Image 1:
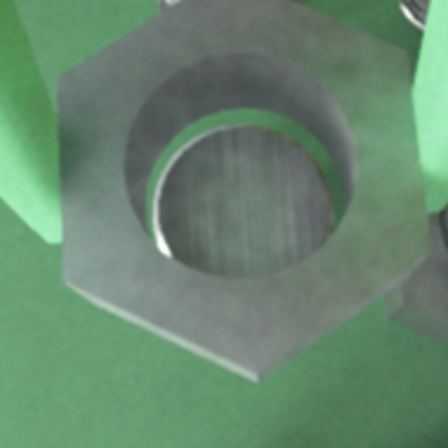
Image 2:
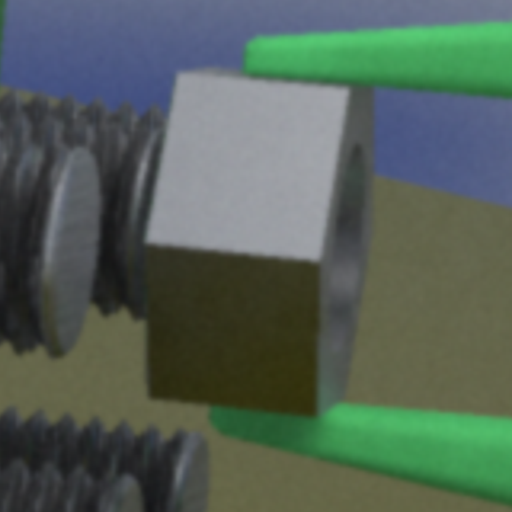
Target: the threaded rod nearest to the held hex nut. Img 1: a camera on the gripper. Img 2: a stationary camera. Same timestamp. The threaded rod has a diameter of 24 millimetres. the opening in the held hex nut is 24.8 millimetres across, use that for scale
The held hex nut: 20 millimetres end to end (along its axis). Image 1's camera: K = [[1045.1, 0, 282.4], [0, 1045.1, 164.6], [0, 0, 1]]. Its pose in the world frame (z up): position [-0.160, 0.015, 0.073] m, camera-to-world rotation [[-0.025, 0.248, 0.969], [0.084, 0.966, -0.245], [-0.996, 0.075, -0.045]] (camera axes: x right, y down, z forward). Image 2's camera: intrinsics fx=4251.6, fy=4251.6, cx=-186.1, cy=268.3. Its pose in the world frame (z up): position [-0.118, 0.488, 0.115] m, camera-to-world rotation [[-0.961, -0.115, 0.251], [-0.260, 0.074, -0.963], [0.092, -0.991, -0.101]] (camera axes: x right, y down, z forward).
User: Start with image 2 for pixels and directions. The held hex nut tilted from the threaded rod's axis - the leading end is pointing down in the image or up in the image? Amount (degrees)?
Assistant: 1 degree down
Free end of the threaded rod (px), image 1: (242,209)
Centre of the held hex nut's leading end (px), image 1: (244,203)
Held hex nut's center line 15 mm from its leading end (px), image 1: (241,174)
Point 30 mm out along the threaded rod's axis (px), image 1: (239,147)
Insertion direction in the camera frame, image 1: [-0.03, 0.25, 0.97]
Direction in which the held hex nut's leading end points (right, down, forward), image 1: [-0.01, 0.25, 0.97]
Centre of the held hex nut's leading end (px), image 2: (177,229)
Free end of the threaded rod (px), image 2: (158,225)
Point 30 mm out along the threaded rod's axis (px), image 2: (408,254)
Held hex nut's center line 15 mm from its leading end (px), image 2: (302,242)
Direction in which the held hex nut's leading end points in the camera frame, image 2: [-0.96, -0.10, 0.25]
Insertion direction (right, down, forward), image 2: [-0.96, -0.11, 0.25]
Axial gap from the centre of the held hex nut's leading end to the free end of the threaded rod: 2.3 mm
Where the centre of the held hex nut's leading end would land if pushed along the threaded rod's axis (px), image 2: (158,227)
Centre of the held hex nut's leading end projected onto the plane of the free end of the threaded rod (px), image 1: (244,207)
